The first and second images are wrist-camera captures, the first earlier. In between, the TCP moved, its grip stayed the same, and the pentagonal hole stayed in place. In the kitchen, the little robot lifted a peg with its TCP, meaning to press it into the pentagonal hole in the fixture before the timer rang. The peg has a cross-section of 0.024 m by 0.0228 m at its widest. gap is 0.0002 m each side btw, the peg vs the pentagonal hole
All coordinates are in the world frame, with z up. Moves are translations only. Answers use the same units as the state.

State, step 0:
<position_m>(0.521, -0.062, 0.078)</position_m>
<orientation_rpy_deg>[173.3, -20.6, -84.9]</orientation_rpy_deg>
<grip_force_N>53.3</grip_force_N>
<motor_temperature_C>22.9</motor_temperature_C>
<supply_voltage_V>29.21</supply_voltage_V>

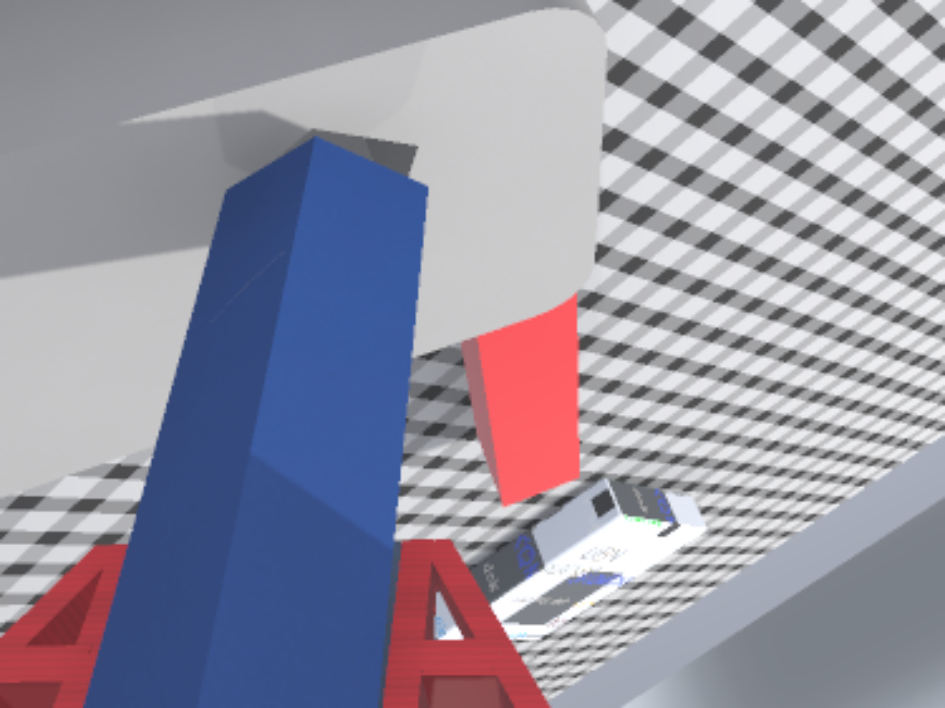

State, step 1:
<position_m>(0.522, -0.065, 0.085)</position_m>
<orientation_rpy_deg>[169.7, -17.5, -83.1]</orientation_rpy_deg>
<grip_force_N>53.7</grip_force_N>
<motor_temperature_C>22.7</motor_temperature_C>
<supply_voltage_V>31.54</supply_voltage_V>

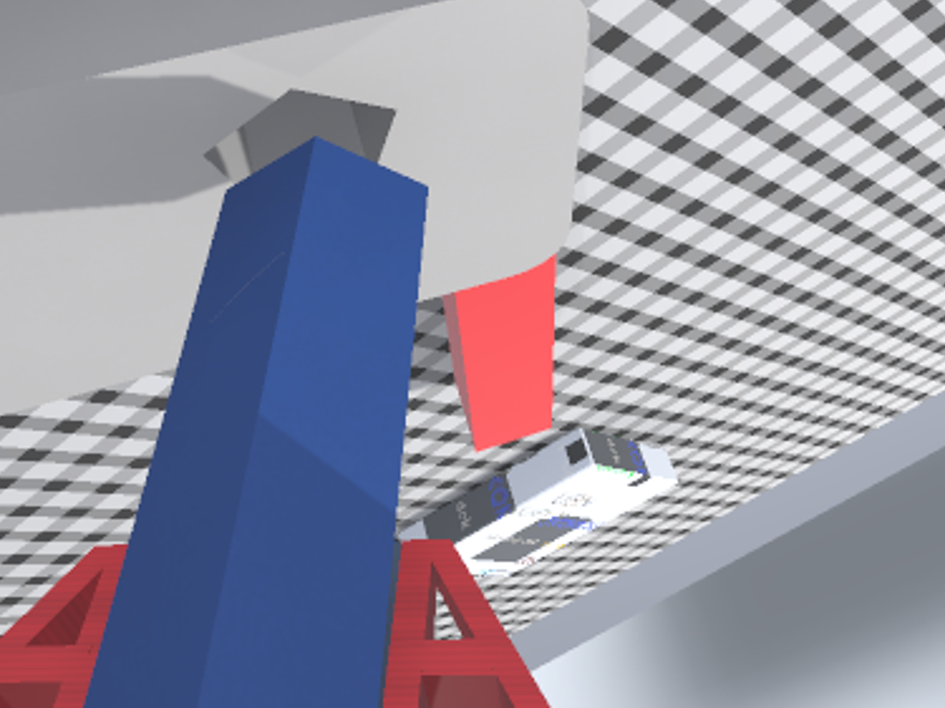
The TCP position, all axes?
(0.522, -0.065, 0.085)
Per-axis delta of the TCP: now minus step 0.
(0.001, -0.003, 0.007)
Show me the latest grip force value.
53.7 N
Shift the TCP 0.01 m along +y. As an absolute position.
(0.522, -0.055, 0.085)
